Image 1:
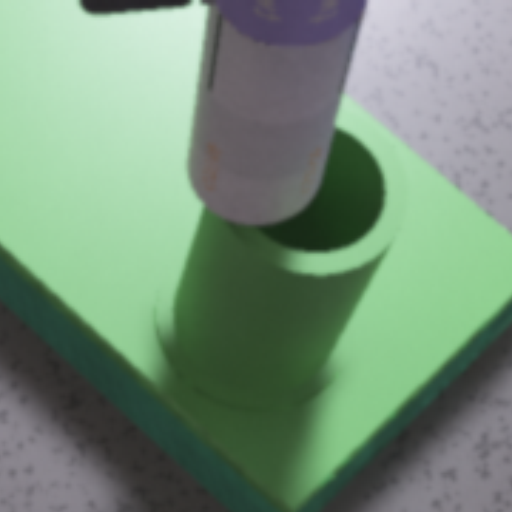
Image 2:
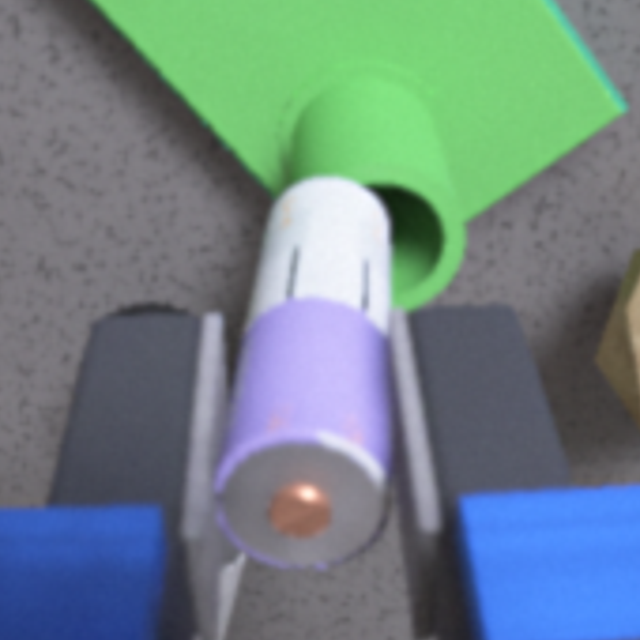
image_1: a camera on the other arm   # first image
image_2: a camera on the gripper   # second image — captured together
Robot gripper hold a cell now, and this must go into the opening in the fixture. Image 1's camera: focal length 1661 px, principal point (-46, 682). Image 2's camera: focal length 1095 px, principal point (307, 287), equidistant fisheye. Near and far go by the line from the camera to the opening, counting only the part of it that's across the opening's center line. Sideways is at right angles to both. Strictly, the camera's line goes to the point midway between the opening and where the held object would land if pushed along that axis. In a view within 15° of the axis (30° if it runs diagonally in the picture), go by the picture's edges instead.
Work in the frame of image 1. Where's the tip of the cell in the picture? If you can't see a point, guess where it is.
(253, 168)
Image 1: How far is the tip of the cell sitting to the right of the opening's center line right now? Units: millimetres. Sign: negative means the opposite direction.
-6.5
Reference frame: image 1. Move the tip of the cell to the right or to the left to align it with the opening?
right
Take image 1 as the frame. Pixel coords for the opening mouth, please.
(311, 186)
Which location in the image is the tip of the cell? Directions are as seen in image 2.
(327, 232)
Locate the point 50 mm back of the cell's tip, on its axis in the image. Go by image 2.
(300, 506)
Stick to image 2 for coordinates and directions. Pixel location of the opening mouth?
(379, 242)
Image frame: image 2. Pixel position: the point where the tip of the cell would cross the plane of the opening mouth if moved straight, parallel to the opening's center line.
(327, 228)
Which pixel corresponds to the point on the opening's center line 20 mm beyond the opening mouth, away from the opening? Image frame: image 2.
(394, 334)
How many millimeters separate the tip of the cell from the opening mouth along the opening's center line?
1.1 mm
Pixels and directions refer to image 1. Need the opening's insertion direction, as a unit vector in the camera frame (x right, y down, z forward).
[-0.03, 0.26, 0.96]
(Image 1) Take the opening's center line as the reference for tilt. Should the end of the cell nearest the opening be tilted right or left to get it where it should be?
left
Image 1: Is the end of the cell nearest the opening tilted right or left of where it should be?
right
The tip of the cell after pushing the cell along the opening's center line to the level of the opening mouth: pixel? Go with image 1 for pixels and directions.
(251, 174)
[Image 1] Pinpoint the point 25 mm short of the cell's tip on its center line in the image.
(285, 7)
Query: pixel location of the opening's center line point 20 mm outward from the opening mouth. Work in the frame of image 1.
(361, 71)
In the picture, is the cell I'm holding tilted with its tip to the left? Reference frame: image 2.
No
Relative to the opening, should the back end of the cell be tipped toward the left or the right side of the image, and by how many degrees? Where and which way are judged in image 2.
Toward the right side, 4 degrees
